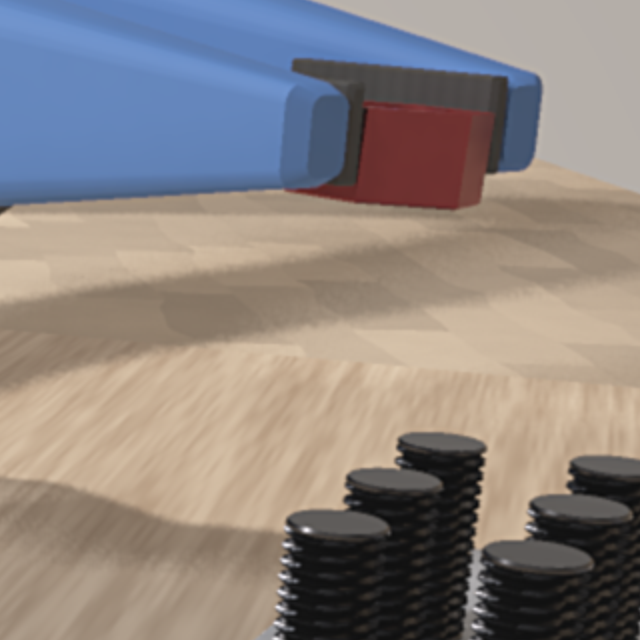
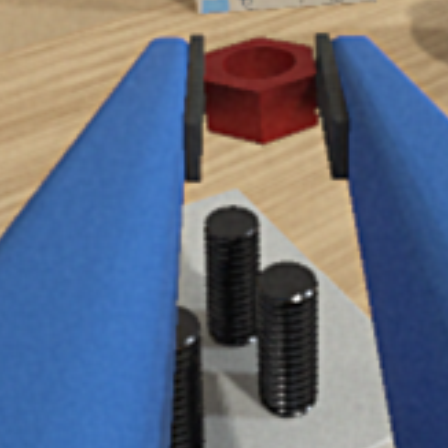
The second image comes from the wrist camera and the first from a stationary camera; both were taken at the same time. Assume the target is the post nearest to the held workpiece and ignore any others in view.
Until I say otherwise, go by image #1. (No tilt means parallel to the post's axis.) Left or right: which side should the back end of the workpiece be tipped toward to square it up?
Left
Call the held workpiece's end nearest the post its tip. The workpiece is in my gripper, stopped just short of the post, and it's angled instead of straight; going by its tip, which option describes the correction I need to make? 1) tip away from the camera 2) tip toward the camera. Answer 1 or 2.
1
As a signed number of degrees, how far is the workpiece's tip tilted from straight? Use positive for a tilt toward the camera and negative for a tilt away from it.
+2°
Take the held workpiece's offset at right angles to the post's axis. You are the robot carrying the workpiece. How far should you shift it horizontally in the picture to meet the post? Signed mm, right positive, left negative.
-0.7 mm
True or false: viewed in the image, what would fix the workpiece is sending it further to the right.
False
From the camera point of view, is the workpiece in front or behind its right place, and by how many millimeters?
Behind, 4.2 mm
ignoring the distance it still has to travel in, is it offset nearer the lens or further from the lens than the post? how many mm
further from the lens, 4.2 mm
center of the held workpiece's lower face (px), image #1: (381, 198)
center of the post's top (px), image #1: (337, 521)
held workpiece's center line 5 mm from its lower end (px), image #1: (389, 144)
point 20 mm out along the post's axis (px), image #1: (360, 314)
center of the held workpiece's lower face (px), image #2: (262, 114)
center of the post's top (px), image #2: (287, 279)
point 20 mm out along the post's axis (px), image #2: (286, 167)
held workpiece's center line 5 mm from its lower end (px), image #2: (260, 84)
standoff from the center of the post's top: 30.3 mm
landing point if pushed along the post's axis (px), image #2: (265, 289)
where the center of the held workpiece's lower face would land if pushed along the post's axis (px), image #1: (346, 511)
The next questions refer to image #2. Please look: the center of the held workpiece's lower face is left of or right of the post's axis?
left
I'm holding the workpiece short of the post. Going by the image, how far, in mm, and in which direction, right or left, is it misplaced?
3.4 mm, left
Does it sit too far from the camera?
No.
